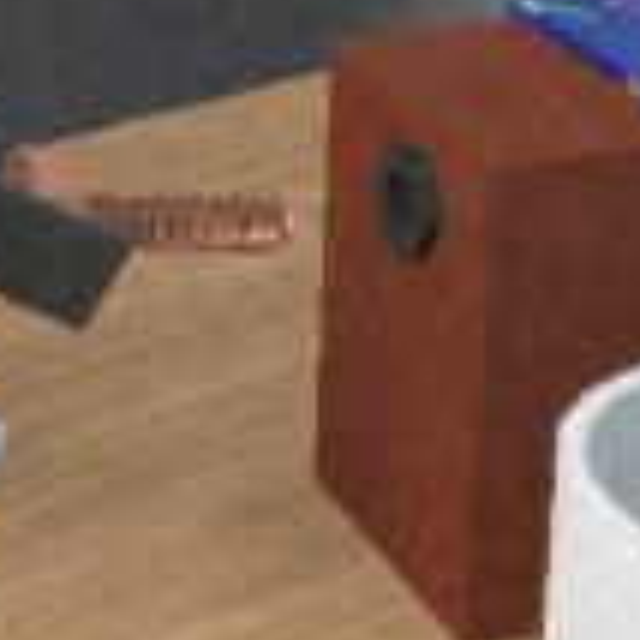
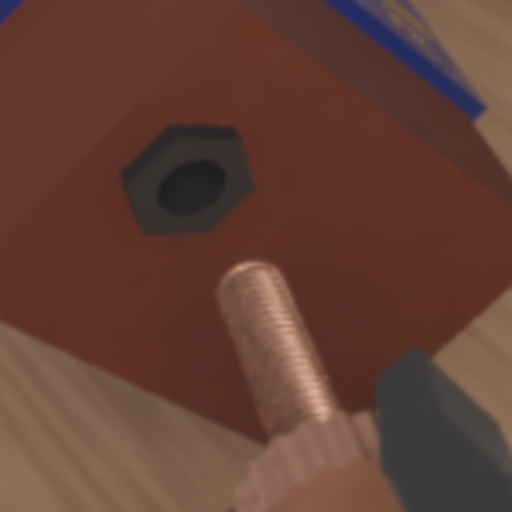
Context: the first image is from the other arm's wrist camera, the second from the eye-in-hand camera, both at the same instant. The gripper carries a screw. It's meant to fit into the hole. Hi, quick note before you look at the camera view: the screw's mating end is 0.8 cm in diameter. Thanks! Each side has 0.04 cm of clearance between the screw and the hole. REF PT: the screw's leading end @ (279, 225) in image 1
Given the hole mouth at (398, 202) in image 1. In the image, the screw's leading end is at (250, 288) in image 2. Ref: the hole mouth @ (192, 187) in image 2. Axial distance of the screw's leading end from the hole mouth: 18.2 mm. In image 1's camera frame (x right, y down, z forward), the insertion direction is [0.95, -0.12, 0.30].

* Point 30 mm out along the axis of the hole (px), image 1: (196, 232)
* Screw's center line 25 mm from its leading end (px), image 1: (109, 222)
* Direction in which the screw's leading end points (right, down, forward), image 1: [0.93, 0.03, 0.36]
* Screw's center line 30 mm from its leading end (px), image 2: (324, 472)
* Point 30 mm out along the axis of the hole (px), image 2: (280, 366)
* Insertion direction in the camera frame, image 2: [-0.38, -0.59, 0.71]
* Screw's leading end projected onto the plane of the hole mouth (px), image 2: (198, 185)
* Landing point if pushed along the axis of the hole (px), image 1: (400, 207)
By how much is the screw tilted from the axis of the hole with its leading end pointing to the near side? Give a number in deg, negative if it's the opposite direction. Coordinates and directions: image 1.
-5
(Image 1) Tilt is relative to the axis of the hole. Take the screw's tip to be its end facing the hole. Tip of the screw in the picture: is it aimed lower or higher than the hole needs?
lower
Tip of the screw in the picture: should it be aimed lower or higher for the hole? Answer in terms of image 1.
higher
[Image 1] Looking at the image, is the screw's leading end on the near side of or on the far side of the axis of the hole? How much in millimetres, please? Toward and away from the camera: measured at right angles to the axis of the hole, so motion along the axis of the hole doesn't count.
Near side, 0.5 mm
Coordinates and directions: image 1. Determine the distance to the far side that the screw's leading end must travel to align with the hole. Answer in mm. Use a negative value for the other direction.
+0.5
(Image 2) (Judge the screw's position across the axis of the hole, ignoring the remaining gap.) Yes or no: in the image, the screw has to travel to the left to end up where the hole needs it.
Yes
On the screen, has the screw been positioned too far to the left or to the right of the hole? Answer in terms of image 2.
It has been positioned too far to the right.
